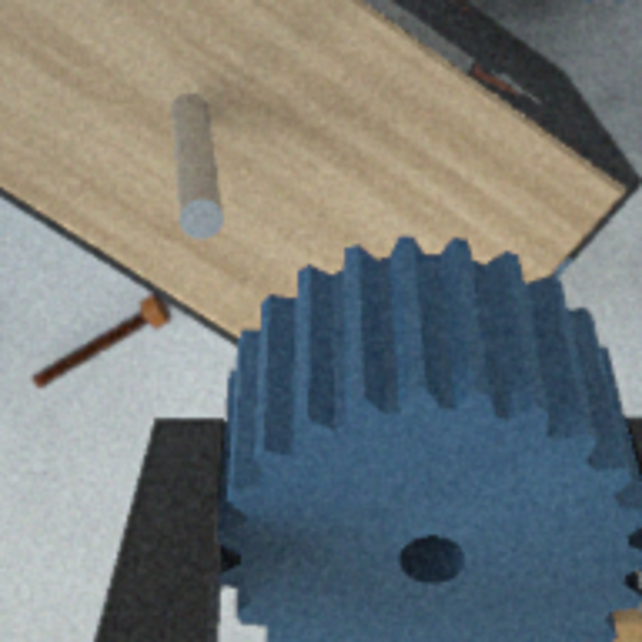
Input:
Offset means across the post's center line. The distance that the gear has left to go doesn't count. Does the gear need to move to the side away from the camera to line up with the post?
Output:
No
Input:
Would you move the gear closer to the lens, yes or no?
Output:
Yes
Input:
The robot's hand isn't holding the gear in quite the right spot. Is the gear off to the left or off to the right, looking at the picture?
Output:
It's off to the right.
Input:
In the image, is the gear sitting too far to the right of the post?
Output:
Yes
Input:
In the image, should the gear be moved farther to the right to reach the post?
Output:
No
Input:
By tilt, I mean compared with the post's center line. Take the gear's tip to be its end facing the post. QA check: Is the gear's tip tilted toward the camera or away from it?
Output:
The tip is tilted 6.5° toward the camera.
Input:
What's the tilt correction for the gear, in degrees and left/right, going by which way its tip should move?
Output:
7.6° left
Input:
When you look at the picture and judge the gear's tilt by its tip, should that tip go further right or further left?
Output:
The tip should go further left.
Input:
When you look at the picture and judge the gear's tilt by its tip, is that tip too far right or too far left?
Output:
The tip is too far right.
